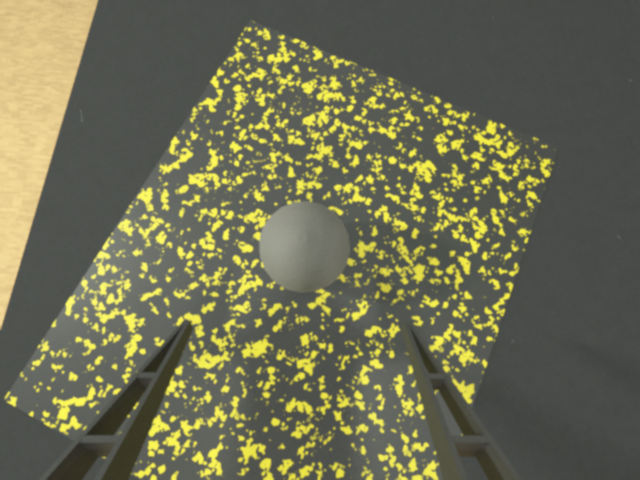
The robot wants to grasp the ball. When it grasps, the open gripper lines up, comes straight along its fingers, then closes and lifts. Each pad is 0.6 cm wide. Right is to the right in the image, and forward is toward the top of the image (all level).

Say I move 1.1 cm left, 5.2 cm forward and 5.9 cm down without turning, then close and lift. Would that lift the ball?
Yes

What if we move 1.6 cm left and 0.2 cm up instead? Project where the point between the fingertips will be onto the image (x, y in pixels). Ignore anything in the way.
[264, 325]

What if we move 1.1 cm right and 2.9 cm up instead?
[319, 334]

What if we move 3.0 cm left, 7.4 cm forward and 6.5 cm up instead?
[188, 104]

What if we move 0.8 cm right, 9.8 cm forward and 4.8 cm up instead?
[312, 81]
